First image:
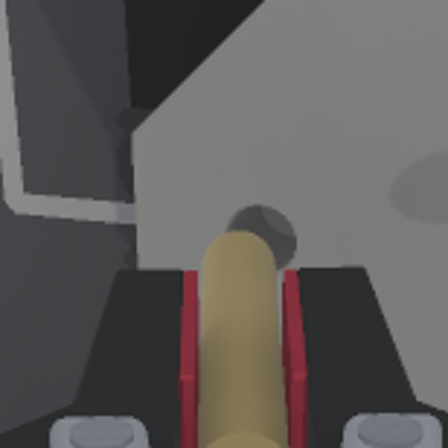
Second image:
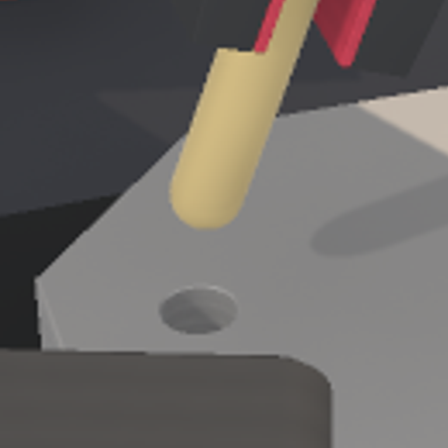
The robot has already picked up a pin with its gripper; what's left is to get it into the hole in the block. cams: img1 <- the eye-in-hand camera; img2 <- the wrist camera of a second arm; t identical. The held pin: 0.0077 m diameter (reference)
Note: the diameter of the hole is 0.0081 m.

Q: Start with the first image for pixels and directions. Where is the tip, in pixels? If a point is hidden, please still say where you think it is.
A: [238, 253]
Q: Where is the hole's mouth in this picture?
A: [261, 240]
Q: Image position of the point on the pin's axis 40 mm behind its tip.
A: [242, 437]
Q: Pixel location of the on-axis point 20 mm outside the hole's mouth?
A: [198, 311]
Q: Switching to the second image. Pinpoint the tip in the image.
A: [196, 223]
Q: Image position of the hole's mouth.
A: [199, 309]
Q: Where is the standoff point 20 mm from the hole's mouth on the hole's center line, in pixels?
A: [192, 150]
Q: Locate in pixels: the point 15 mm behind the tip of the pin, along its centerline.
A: [240, 99]
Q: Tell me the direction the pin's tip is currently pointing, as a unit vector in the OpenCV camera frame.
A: [-0.31, 0.80, 0.52]
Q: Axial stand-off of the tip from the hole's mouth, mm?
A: 9 mm
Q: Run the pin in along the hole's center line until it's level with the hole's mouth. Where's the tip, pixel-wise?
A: [199, 296]
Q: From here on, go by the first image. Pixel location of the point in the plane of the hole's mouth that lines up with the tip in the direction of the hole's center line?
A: [266, 222]
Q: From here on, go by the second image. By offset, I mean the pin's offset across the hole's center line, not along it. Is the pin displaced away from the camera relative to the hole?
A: Yes
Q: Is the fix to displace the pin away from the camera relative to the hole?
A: No
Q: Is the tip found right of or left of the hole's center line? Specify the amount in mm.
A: 0 mm
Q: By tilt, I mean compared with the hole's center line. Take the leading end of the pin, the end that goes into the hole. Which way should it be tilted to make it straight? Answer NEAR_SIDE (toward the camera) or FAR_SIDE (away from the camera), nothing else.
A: FAR_SIDE
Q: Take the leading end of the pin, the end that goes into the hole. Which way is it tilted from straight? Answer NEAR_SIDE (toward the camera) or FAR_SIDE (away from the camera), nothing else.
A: NEAR_SIDE
